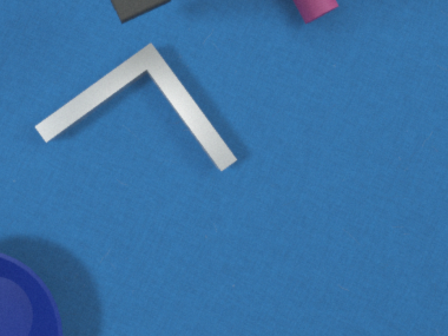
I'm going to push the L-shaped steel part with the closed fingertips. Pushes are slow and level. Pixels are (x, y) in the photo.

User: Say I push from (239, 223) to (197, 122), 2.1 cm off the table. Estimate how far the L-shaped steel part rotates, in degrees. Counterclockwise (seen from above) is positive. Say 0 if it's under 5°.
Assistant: 15
